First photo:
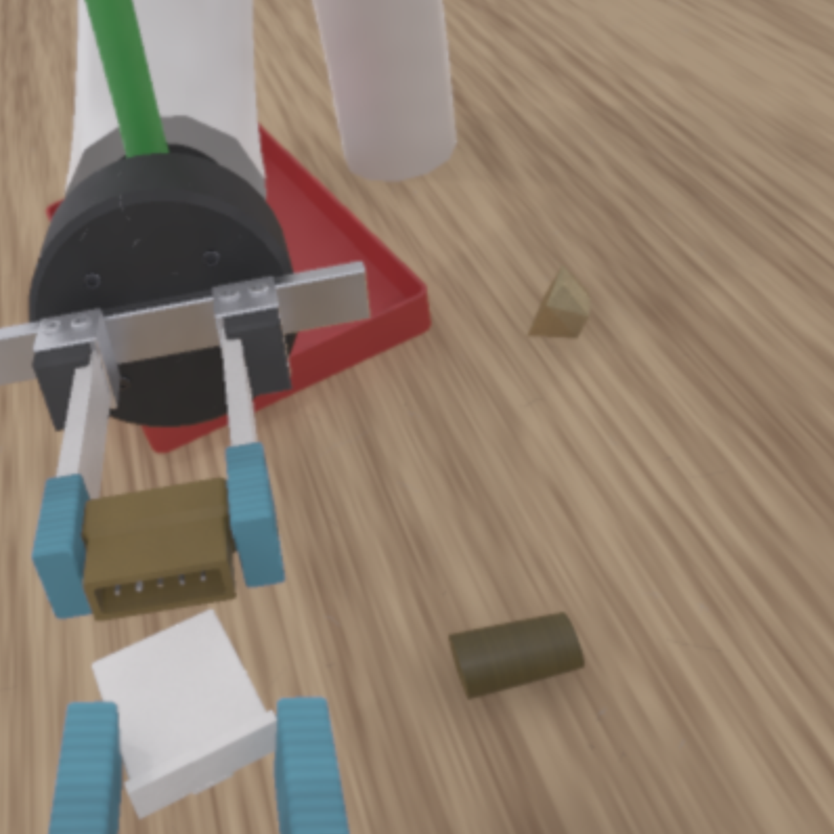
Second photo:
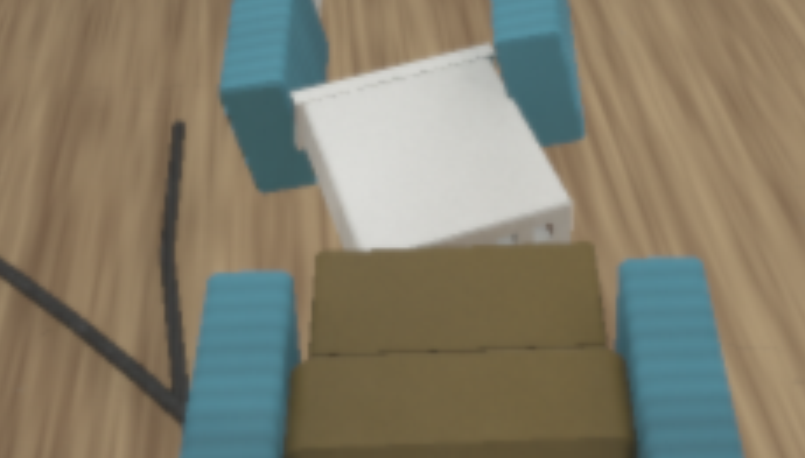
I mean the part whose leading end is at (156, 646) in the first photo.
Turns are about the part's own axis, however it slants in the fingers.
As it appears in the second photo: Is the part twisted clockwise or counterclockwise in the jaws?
Clockwise

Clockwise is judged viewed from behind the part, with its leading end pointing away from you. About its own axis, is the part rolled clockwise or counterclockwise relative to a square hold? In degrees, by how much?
13° counterclockwise

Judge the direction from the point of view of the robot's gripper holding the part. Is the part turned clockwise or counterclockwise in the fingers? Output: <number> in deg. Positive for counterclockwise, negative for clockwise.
13

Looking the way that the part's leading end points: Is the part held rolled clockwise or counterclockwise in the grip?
Counterclockwise

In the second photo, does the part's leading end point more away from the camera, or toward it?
Toward
